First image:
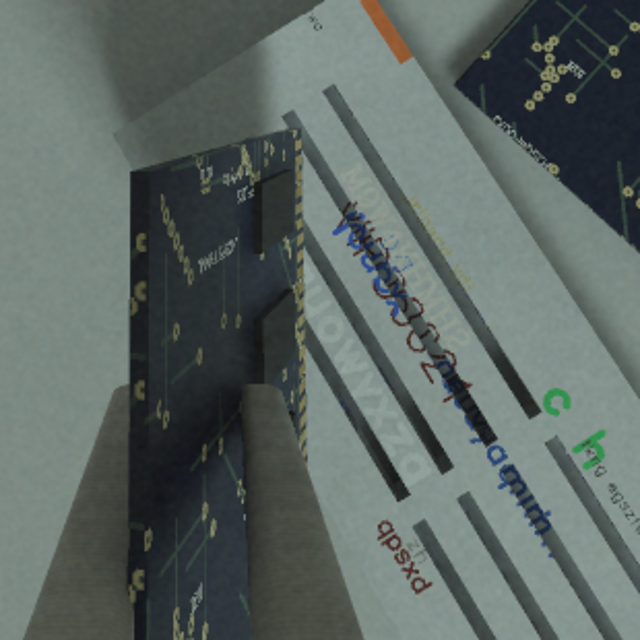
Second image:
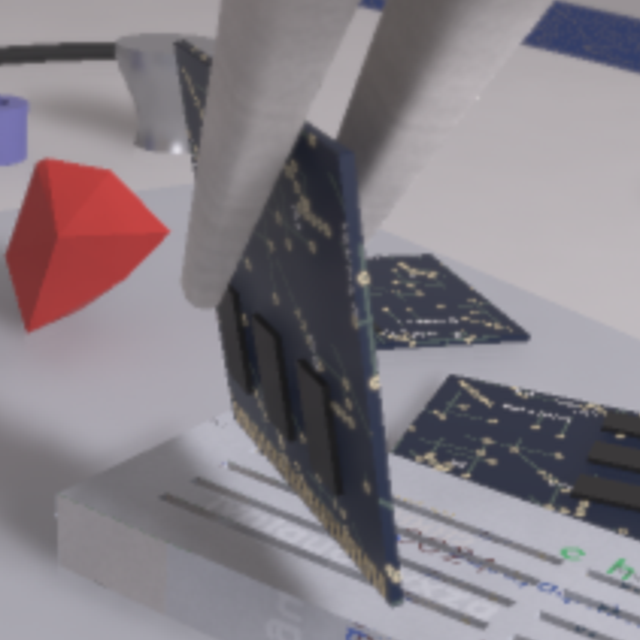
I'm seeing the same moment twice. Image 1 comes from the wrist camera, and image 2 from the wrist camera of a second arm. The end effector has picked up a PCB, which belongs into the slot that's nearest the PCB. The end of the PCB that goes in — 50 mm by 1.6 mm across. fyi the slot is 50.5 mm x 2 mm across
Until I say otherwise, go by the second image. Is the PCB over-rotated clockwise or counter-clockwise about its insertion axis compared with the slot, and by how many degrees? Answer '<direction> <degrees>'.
clockwise 32

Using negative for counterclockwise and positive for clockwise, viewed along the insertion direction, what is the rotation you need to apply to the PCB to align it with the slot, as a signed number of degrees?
-32°

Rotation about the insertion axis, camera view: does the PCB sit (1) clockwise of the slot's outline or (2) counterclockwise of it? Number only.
1

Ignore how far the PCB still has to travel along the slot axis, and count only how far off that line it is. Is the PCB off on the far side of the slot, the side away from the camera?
Yes

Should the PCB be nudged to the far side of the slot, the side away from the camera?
No

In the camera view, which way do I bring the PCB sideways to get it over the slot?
To the right

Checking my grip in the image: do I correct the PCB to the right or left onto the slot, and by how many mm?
Right, 1.0 mm

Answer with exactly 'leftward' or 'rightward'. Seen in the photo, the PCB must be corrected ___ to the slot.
rightward

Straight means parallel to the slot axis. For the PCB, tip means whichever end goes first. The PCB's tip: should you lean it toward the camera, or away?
toward

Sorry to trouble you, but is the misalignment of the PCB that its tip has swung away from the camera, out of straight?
Yes

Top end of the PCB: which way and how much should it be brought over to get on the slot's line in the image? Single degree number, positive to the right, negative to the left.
11°

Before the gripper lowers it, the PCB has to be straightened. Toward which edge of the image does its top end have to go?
Right

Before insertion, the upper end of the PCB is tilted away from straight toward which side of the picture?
Left
